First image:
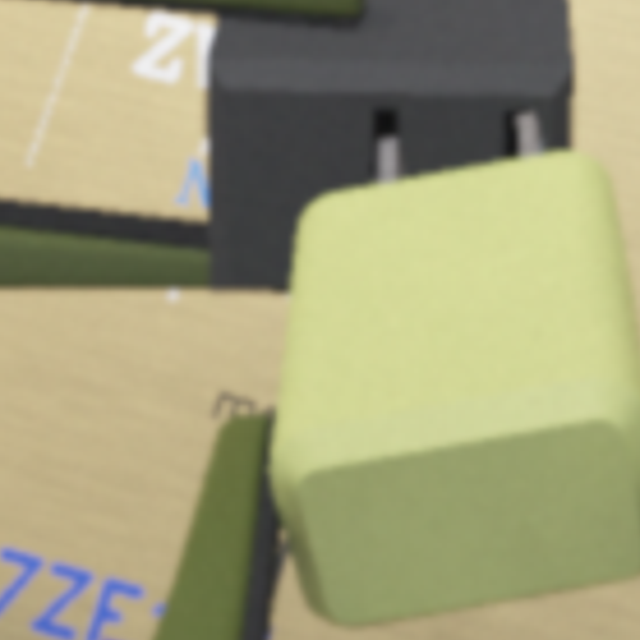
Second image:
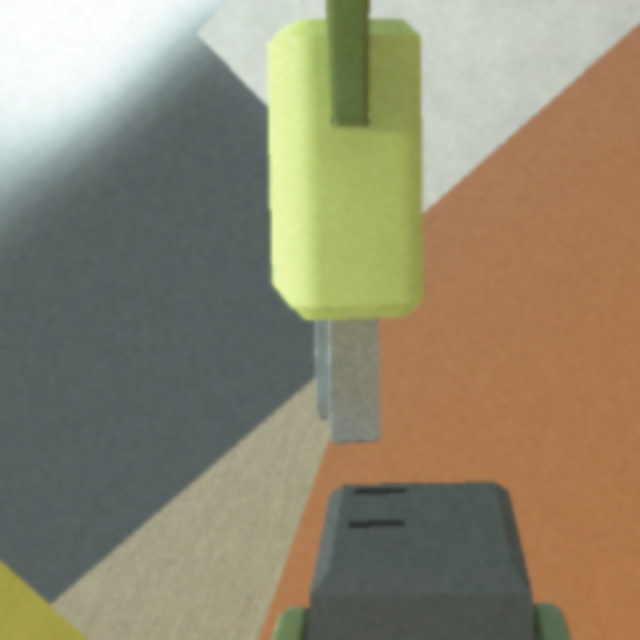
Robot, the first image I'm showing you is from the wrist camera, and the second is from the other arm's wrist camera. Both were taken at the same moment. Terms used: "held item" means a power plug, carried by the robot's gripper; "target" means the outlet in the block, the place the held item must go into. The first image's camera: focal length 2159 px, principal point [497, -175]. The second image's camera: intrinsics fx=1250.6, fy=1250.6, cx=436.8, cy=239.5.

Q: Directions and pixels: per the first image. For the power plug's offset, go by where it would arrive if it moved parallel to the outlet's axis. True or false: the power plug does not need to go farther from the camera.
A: False
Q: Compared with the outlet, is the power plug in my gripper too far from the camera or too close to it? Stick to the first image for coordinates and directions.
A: It's too close to the camera.
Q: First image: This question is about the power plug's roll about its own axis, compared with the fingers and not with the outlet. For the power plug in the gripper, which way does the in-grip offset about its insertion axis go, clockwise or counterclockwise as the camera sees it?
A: counterclockwise
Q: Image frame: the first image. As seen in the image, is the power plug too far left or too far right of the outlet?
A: Too far right
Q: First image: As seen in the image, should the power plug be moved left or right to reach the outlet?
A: Left
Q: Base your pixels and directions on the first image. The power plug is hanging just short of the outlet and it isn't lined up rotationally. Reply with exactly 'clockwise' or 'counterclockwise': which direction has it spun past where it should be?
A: counterclockwise
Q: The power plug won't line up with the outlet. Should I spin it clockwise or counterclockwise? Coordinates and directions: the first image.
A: Spin it 12° clockwise.
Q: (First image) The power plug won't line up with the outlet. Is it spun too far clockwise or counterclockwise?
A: It's spun 12° too far counterclockwise.
